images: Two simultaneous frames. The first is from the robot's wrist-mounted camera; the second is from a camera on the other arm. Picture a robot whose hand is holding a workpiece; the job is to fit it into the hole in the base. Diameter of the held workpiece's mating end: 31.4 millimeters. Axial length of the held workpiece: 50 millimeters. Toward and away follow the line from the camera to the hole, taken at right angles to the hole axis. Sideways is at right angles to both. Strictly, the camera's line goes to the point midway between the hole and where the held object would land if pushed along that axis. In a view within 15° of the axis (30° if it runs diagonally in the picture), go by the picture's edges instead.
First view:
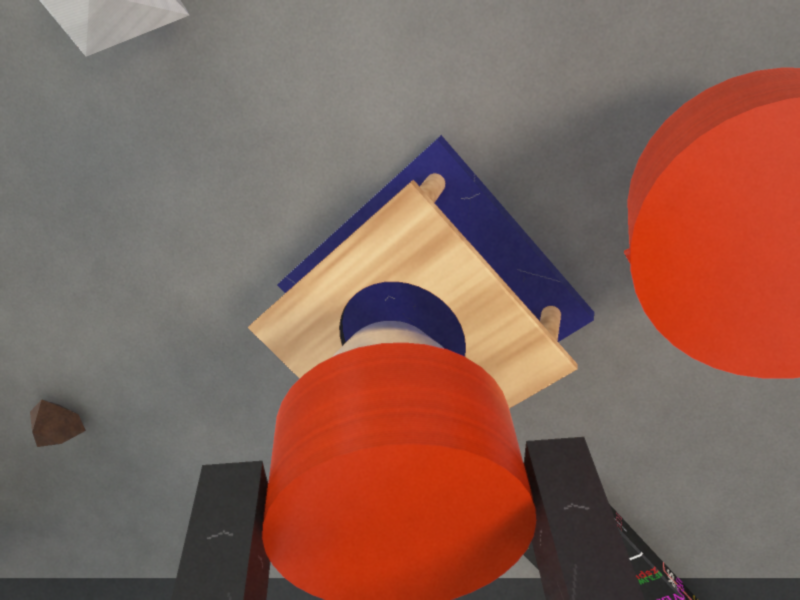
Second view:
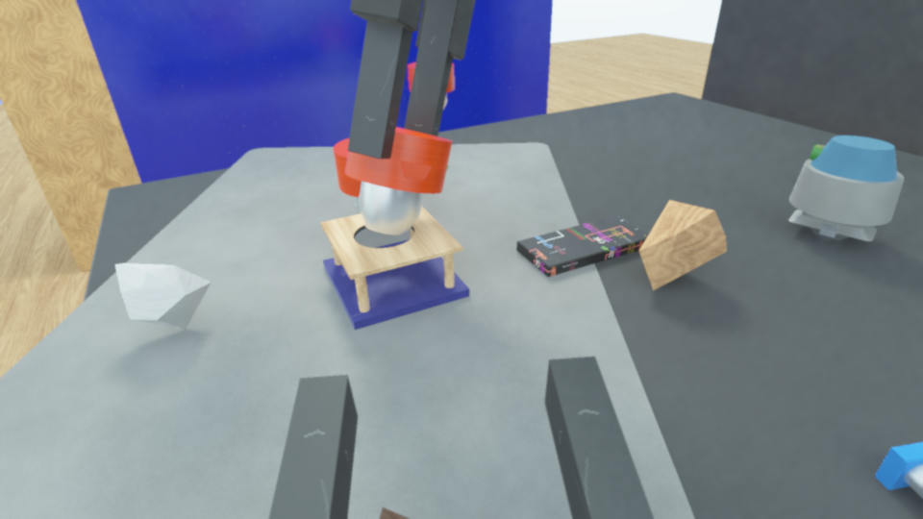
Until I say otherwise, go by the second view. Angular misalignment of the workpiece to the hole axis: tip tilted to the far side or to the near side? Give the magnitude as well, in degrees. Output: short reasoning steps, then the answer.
If it were straight, the workpiece would be seen about 63° from end-on
It's seen about 77° from end-on
Its tail end leans 77 - 63 = 14° to the far side, so its tip points to the near side
Answer: 14° to the near side

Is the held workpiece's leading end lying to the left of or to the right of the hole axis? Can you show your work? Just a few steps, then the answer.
Tip at (385, 228), hole at (384, 233)
Gap along the axis ≈ 3.8 mm
Pushed straight in, it lands at (386, 235)
Its miss has a component of 1.9 px right
Scale that way ≈ 1.96 px/mm
Offset = 1.9 / 1.96 = 1.0 mm
Answer: right

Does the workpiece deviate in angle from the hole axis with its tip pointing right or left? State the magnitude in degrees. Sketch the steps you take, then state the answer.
Tip at (385, 228)
30 mm back along its center line: (396, 170)
If it were straight, that would be at (379, 173)
The difference has a component of 17.0 px right
At about 2.07 px/mm, that's 17.0 / 2.07 = 8.2 mm
Its tail end leans asin(8.2 / 30) = 16° that way, so its tip points left
Answer: 16° left

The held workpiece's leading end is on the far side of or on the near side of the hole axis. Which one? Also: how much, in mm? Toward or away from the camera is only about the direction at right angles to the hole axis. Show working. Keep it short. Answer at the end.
The second view: tip at (385, 228), hole at (384, 233)
The first view: tip at (388, 355), hole at (401, 340)
Let g be the gap along the axis, d the offset away from the second view's camera, and s the offset to the right in the second view
s ≈ 1.0 mm
In the second view it looks 2.1 mm out along the axis: 0.89 g + 0.46 d = 2.1
In the first view it looks 4.5 mm out along the axis: 0.57 g - 0.65 d + 0.5 s = 4.5
Solving: g = 3.8 mm, d = -2.8 mm
Answer: 2.8 mm to the near side

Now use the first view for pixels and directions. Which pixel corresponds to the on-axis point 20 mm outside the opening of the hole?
(376, 387)

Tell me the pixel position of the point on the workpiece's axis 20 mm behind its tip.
(393, 416)

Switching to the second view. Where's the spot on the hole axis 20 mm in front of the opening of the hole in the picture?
(380, 197)

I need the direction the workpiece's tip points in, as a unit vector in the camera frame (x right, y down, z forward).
[-0.21, 0.94, 0.25]

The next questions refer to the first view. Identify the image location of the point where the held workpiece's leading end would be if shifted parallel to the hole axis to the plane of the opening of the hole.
(393, 347)
